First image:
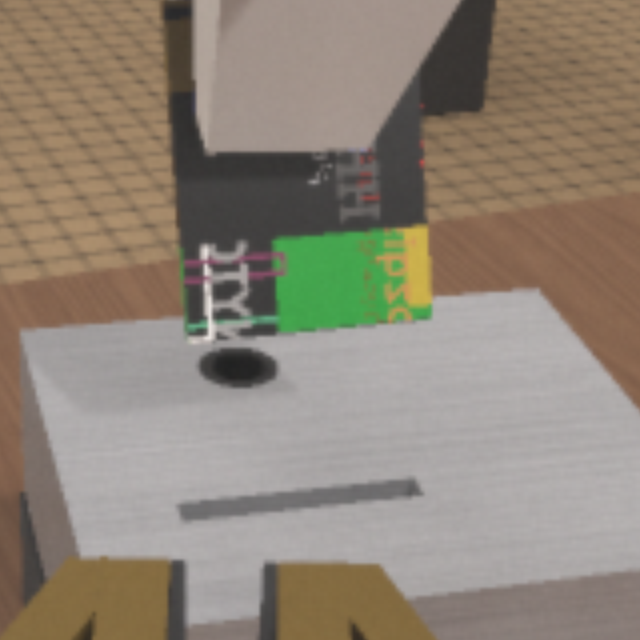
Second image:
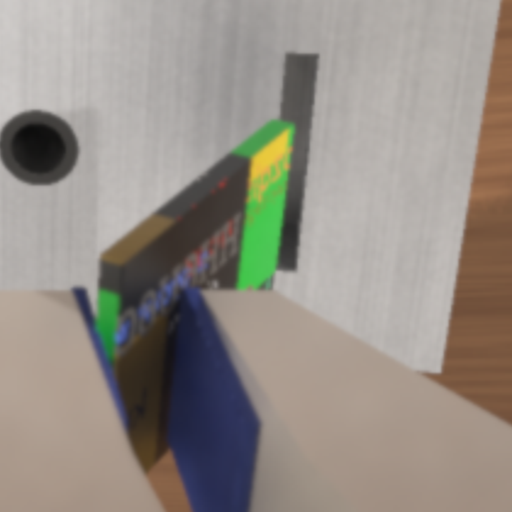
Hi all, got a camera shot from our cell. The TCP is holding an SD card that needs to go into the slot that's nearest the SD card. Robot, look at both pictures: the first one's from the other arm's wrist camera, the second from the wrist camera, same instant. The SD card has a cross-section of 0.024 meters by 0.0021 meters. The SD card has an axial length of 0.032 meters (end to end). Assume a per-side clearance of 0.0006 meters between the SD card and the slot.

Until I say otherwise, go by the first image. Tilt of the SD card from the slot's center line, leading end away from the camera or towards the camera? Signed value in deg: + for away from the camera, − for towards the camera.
-20
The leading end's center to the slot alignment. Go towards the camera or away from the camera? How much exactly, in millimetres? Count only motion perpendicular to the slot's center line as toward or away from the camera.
1.6 mm towards
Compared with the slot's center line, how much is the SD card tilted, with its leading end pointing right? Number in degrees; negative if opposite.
7
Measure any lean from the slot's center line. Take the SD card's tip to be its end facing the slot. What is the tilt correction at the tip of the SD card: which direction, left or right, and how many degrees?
Left, 7°
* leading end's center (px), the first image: [310, 330]
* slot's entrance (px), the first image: [301, 499]
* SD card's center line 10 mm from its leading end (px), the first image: [303, 226]
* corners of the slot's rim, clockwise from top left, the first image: [175, 503], [414, 478], [424, 495], [182, 522]
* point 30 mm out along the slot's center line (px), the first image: [319, 230]
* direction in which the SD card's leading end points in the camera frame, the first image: [0.07, 0.98, 0.17]
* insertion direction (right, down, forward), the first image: [-0.05, 0.87, 0.49]
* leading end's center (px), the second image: [269, 237]
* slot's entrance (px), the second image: [291, 166]
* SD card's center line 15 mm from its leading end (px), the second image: [198, 302]
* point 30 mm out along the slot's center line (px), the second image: [282, 296]
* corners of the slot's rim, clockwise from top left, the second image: [285, 52], [319, 54], [296, 272], [265, 269]
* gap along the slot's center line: 18.6 mm
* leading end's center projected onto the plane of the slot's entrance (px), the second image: [276, 163]
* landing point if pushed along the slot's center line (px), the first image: [299, 490]
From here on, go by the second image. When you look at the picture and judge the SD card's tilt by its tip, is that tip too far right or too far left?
The tip is too far right.
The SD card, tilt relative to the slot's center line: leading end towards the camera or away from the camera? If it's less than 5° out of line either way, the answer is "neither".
neither
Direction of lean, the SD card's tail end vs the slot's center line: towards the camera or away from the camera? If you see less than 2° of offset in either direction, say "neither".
neither
